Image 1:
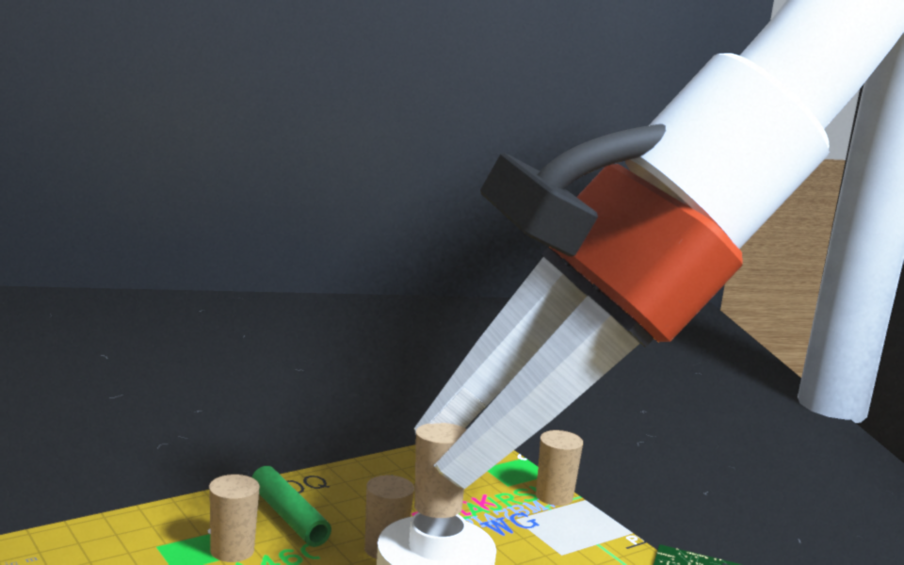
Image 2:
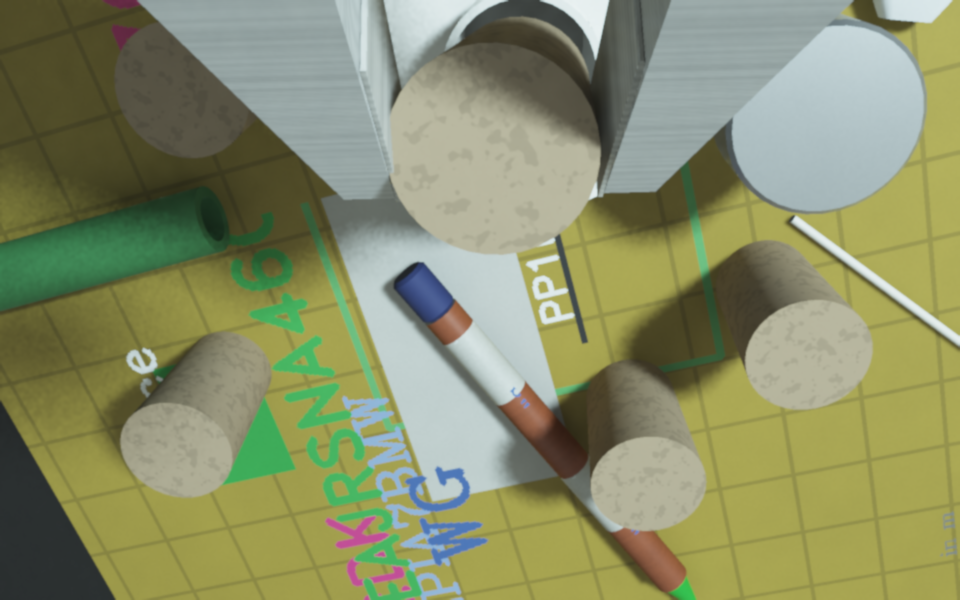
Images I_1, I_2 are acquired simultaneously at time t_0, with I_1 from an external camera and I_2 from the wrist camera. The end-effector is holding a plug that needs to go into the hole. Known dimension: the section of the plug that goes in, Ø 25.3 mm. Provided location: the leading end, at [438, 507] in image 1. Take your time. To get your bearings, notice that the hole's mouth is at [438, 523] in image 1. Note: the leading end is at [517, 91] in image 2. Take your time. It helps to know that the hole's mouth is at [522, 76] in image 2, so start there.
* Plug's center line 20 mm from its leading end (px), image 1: [440, 470]
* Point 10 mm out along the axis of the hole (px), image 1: [440, 506]
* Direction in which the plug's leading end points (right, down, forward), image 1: [-0.06, 0.97, 0.24]
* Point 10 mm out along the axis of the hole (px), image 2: [522, 86]
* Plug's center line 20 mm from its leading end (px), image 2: [506, 118]
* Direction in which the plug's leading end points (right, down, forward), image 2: [0.12, -0.41, 0.90]
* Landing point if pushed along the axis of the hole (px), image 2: [518, 81]
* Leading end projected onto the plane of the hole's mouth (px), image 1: [436, 523]

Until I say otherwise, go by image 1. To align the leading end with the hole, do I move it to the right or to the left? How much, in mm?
1 mm right

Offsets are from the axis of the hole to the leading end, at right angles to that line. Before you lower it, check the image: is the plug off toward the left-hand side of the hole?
Yes

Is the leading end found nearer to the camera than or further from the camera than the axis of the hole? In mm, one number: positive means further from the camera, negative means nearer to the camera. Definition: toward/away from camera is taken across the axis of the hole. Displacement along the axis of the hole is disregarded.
0

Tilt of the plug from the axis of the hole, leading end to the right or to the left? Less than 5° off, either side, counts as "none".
none

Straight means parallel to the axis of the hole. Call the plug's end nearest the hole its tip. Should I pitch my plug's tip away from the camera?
Yes.
